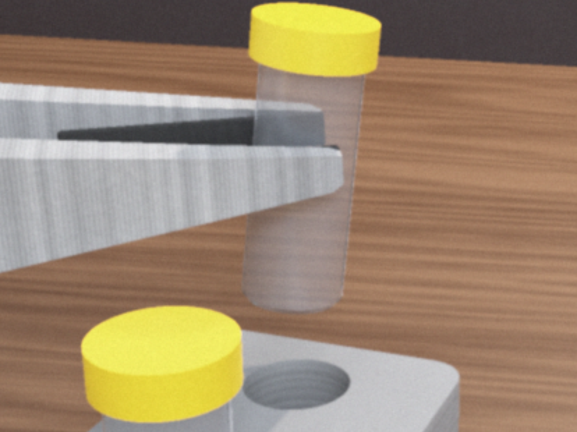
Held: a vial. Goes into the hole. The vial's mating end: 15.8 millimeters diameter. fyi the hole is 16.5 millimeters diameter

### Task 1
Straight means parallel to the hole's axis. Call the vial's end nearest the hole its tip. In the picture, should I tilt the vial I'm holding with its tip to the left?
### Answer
No
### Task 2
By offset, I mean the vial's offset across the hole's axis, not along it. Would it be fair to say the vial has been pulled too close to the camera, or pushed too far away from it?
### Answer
pushed
